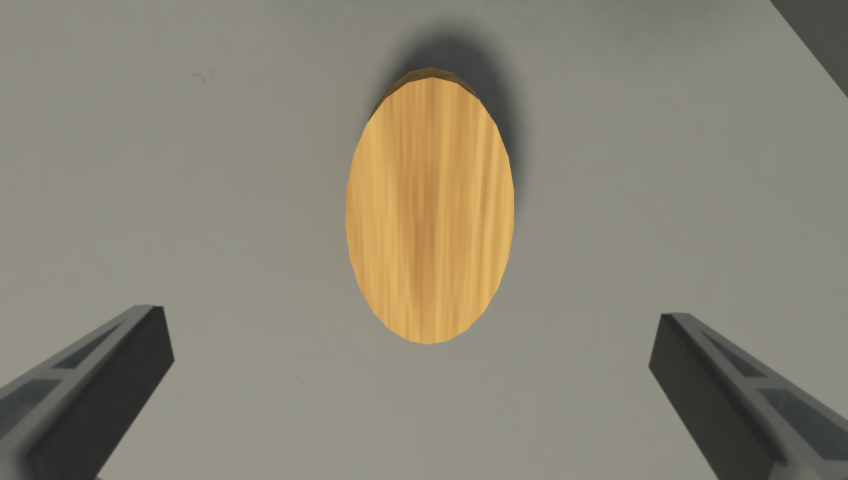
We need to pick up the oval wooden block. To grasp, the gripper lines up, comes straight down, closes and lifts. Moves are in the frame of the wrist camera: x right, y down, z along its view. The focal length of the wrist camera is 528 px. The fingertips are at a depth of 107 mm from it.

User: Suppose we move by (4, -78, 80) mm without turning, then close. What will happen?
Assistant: It slips out as the fingers close.
